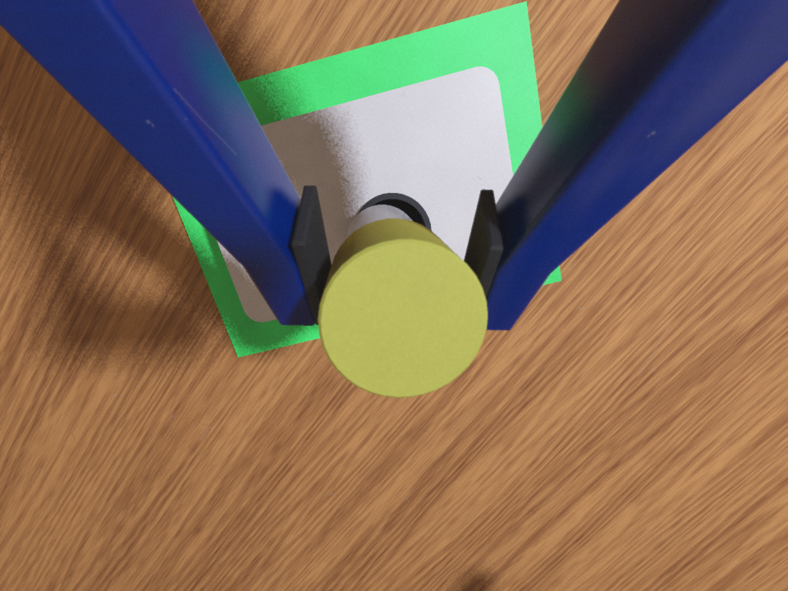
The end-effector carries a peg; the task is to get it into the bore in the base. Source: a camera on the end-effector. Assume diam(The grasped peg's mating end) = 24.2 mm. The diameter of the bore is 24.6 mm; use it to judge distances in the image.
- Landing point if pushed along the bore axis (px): (382, 235)

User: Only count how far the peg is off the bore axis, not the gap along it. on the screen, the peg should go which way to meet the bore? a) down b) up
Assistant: b

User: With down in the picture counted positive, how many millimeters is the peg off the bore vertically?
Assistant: 1 mm
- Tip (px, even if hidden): (382, 239)

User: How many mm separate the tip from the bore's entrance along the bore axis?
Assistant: Unclear from nearly end-on: probably 0 to 16 mm. A look from the side would help.
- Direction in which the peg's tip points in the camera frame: [-0.08, -0.31, 0.95]

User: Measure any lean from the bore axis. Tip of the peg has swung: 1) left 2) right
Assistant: 1

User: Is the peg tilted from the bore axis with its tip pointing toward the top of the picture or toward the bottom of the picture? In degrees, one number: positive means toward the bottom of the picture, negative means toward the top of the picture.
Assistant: -0.3

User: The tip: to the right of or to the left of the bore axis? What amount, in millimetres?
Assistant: Left, 4 mm

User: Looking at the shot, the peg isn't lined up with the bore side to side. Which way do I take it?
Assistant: Right
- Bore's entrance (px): (392, 233)
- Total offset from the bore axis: 4 mm
